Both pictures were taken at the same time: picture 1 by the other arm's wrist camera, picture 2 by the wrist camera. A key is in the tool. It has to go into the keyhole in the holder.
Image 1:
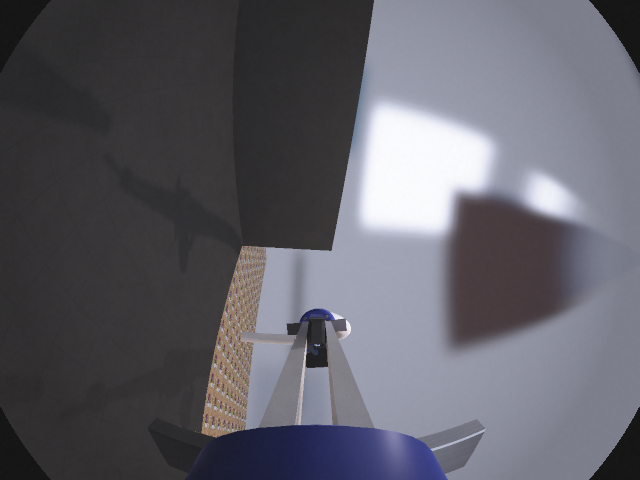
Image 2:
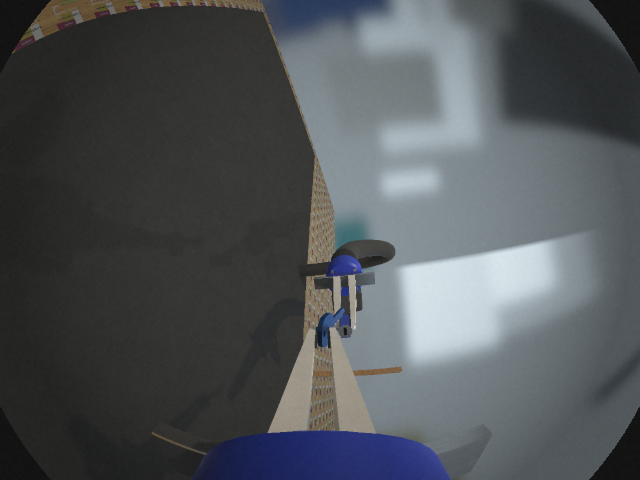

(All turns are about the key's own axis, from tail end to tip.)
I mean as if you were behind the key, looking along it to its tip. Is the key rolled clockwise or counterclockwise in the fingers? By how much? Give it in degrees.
Counterclockwise, 1 degree
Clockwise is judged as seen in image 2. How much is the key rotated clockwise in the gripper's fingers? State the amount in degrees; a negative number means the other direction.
-1
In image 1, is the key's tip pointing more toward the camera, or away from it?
Toward
